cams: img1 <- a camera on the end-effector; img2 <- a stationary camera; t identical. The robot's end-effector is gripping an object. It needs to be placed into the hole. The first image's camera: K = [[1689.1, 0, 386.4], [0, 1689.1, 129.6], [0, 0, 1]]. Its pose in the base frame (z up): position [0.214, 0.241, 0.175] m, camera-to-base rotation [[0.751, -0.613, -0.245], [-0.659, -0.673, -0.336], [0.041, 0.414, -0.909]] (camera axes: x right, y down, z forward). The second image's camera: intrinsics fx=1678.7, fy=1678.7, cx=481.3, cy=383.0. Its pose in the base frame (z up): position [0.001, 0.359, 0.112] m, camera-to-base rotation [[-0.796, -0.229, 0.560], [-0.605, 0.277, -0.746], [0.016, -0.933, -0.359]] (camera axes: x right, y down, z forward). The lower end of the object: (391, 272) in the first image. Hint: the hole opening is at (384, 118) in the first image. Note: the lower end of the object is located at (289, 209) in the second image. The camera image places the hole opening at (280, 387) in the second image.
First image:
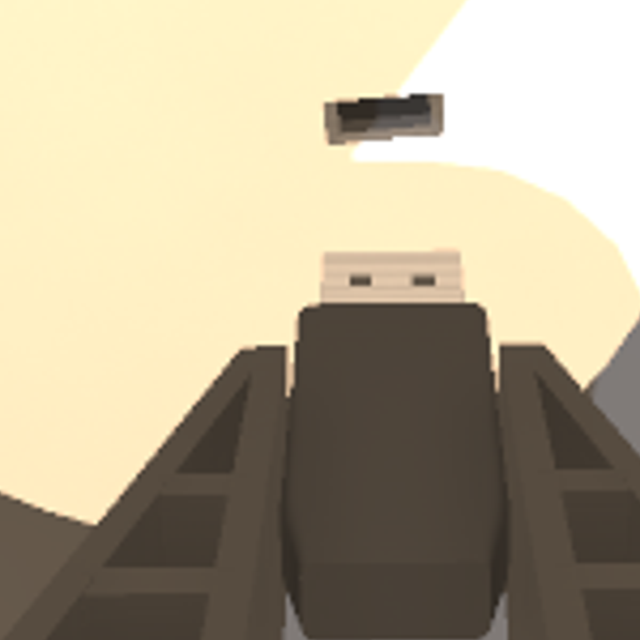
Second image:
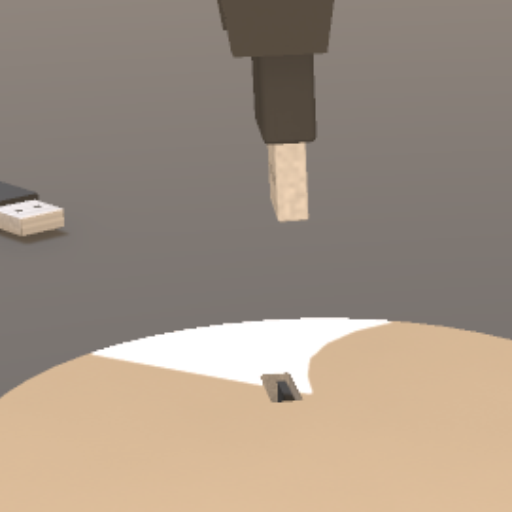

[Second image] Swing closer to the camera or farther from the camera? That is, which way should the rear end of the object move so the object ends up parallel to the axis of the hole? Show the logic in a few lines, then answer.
Tip at (289, 209)
20 mm back along its center line: (282, 77)
If it were straight, that would be at (285, 75)
The difference has a component of 1.1 px closer to the camera
At about 1.31 px/mm, that's 1.1 / 1.31 = 0.8 mm
Its rear end leans asin(0.8 / 20) = 2° that way, so its tip points farther from the camera
Answer: Farther
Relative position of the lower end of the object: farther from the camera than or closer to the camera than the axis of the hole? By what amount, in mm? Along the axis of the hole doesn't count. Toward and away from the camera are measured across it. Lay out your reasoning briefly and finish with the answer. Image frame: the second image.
The second image: tip at (289, 209), hole at (280, 387)
The first image: tip at (391, 272), hole at (384, 118)
Let g be the gap along the axis, d the offset away from the second image's camera, and s the offset to the right in the second image
s ≈ 2.0 mm
In the second image it looks 26.5 mm out along the axis: 0.93 g + 0.36 d = 26.5
In the first image it looks -0.7 mm across the axis (right is positive): 0.99 d - 0.17 s = -0.7
Solving: g = 28.6 mm, d = -0.4 mm
Answer: Closer, 0.4 mm
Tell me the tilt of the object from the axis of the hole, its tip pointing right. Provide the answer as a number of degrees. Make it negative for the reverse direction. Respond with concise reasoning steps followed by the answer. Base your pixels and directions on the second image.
Tip at (289, 209)
20 mm back along its center line: (282, 77)
If it were straight, that would be at (285, 75)
The difference has a component of 3.1 px left
At about 6.94 px/mm, that's 3.1 / 6.94 = 0.4 mm
Its rear end leans asin(0.4 / 20) = 1° that way, so its tip points right
Answer: 1
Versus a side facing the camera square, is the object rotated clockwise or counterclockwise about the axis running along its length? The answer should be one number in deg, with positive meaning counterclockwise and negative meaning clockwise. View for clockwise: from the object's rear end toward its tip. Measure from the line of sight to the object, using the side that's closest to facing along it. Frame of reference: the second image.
5
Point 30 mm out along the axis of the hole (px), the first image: (398, 260)
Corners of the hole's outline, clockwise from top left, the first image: (322, 102), (443, 91), (446, 134), (327, 145)
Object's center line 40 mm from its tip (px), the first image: (395, 557)
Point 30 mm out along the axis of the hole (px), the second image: (275, 199)
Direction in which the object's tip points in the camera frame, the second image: [0.00, 0.92, 0.40]
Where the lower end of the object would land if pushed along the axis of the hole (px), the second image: (293, 387)
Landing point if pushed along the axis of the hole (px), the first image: (379, 136)
